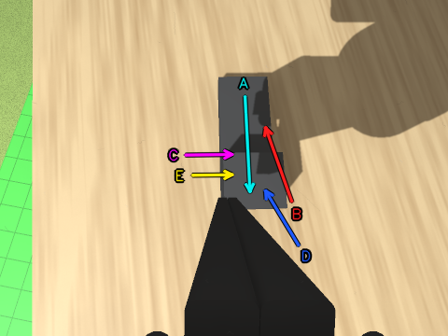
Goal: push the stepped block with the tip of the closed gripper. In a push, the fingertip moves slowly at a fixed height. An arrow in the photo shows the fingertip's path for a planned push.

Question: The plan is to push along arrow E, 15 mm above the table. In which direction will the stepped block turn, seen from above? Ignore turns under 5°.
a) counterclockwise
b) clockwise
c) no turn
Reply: a
